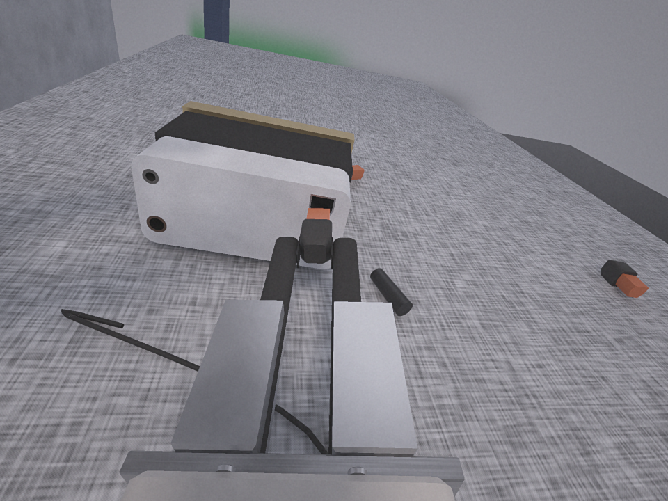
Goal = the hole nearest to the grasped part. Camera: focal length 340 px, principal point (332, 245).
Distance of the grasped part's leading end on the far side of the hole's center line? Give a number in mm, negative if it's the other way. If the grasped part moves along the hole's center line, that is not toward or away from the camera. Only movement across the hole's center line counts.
2.6
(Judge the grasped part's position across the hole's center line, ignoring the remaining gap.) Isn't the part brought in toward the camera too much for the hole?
No
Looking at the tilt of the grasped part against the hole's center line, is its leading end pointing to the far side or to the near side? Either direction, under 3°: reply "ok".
ok
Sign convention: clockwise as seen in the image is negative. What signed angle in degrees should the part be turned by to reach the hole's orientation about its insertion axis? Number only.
-10
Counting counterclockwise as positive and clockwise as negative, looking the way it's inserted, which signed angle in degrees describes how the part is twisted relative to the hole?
10°
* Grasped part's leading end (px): (319, 217)
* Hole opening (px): (321, 206)
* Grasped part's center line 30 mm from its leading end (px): (315, 245)
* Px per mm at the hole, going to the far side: 1.4
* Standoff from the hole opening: 8.5 mm
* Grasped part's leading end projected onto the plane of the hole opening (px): (319, 210)
